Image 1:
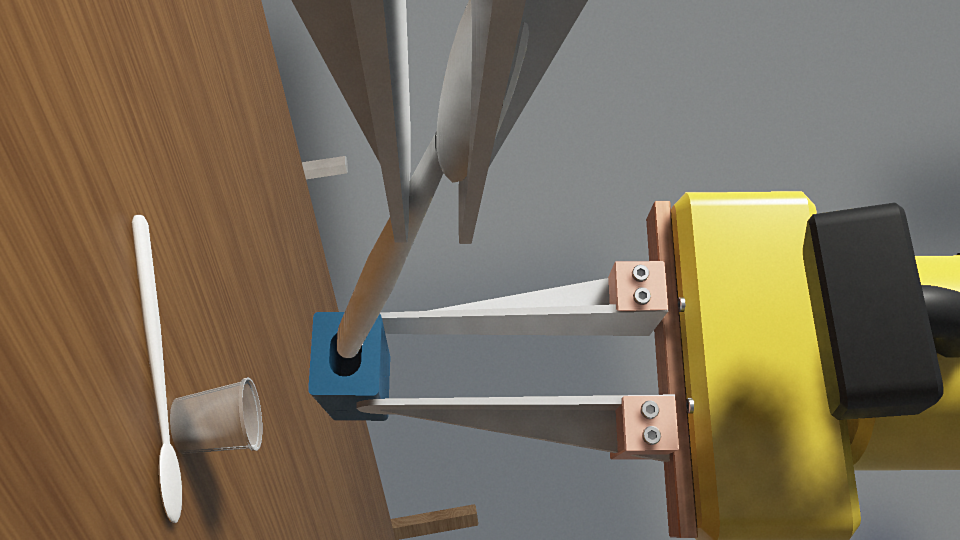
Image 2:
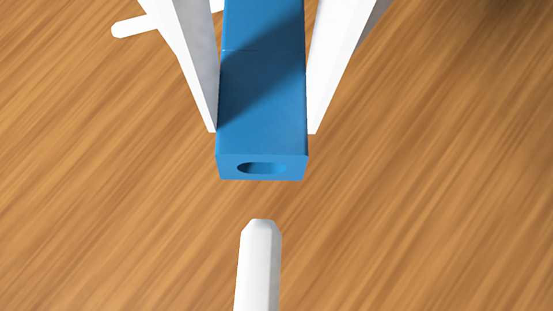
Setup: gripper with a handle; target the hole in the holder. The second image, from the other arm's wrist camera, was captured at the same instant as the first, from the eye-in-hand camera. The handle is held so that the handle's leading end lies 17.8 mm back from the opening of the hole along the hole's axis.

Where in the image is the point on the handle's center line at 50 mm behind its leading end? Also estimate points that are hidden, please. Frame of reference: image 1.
(372, 289)
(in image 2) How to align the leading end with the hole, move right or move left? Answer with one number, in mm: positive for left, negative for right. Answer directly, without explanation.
0.6
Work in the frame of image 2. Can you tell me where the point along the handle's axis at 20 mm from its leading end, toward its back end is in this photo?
(257, 289)
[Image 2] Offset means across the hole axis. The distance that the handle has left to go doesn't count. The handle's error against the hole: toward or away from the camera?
Toward
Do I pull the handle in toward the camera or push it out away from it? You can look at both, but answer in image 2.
Push it out away from the camera, 2.2 mm.
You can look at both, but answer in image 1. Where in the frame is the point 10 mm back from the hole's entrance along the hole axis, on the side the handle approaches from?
(342, 346)
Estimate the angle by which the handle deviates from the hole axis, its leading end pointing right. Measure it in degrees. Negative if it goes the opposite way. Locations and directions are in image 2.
3
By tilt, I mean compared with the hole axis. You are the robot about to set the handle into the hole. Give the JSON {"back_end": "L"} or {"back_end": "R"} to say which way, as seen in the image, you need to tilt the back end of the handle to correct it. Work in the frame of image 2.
{"back_end": "R"}
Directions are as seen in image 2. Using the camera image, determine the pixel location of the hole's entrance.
(261, 168)
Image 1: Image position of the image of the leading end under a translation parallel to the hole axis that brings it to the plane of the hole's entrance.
(352, 354)
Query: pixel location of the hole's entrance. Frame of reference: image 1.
(345, 352)
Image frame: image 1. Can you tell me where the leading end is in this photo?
(346, 342)
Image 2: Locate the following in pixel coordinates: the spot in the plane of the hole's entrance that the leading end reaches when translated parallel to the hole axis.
(263, 165)
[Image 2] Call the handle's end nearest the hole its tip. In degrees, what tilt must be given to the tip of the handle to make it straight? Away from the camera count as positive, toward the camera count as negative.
-13°
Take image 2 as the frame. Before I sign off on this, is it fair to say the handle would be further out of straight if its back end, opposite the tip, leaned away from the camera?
No
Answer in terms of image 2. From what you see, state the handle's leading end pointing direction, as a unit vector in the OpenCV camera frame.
[0.05, -0.81, 0.58]
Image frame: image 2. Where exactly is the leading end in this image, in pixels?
(262, 222)
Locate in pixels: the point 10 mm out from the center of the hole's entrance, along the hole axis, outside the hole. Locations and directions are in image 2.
(261, 198)
